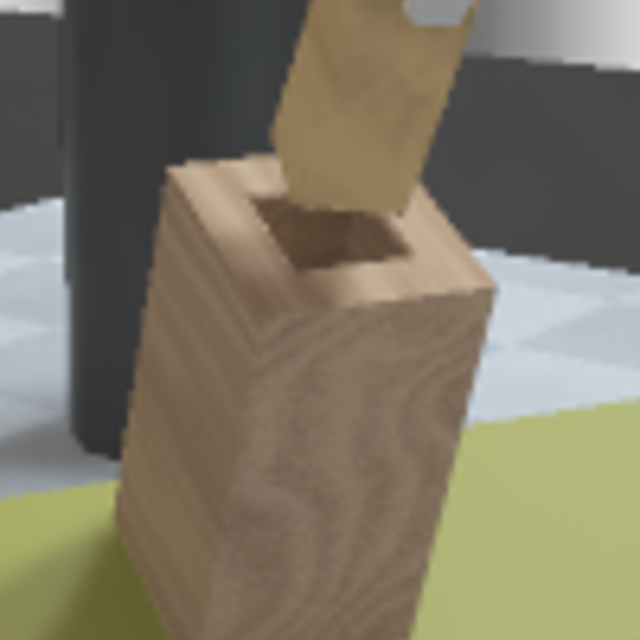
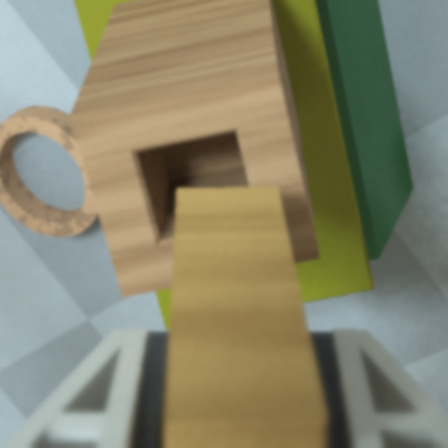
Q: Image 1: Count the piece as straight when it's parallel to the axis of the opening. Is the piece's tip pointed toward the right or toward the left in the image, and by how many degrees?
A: Toward the left, 6°
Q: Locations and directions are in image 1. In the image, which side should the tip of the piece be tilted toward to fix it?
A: Right
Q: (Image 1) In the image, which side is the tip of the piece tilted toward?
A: Left
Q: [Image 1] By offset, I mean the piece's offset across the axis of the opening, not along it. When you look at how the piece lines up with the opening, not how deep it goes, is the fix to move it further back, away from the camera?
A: Yes
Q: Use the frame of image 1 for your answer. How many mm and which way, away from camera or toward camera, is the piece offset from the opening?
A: 4 mm toward the camera.
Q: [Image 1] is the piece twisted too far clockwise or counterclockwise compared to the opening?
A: clockwise
